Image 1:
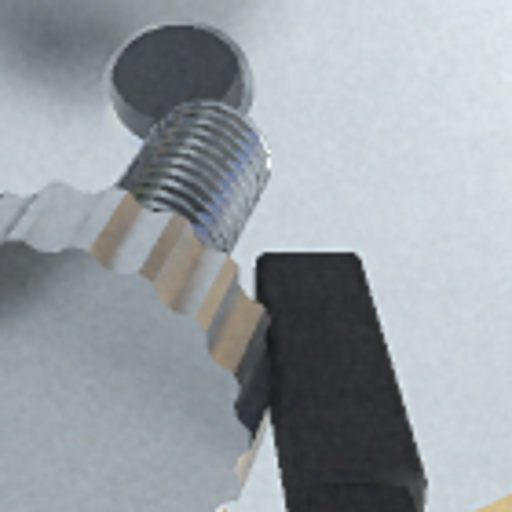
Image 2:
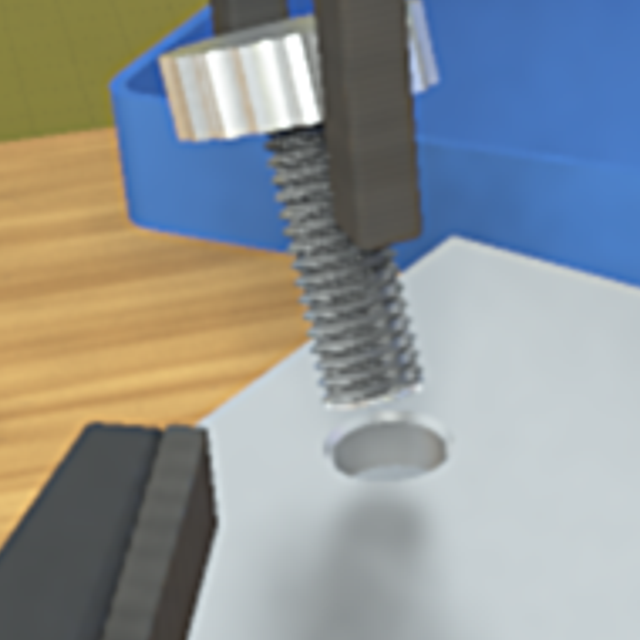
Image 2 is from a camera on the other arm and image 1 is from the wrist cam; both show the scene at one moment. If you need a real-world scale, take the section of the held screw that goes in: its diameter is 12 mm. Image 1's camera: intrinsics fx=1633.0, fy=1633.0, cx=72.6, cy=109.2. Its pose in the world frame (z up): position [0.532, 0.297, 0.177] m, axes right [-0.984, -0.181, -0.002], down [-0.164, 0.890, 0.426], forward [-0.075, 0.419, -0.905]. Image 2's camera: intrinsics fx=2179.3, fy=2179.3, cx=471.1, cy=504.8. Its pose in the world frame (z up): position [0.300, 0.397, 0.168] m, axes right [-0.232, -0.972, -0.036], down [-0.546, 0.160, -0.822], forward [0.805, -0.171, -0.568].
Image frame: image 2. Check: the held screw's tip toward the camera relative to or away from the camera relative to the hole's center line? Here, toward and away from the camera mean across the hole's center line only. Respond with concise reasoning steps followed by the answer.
Image 2: tip at (374, 393), hole at (388, 445)
Image 1: tip at (212, 153), hole at (177, 91)
Let g be the gap along the axis, d the offset away from image 2's camera, and s the offset to the right in image 2
s ≈ -1.2 mm
In image 2 it looks 5.9 mm out along the axis: 0.84 g + 0.54 d = 5.9
In image 1 it looks 2.5 mm across the axis (right is positive): -0.88 d + 0.47 s = 2.5
Solving: g = 9.3 mm, d = -3.5 mm
Answer: Toward

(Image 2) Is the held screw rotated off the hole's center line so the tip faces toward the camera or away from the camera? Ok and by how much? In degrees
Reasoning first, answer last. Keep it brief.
If it were straight, the held screw would be seen about 58° from end-on
It's seen about 77° from end-on
Its tail end leans 77 - 58 = 19° away from the camera, so its tip points toward the camera
Answer: 19° toward
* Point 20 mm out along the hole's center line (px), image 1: (190, 185)
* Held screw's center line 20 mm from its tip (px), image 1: (148, 261)
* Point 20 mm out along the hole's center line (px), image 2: (378, 294)
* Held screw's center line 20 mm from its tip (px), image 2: (334, 220)
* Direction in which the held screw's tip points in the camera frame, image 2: [0.21, 0.93, 0.29]
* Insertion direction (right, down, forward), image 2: [0.04, 0.82, 0.57]
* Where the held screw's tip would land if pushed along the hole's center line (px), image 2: (379, 462)
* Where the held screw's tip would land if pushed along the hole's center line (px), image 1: (205, 111)

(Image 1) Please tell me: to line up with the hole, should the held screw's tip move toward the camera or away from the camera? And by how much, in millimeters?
2.7 mm toward

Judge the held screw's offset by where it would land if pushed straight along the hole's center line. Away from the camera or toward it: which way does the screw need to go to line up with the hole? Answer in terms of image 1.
toward
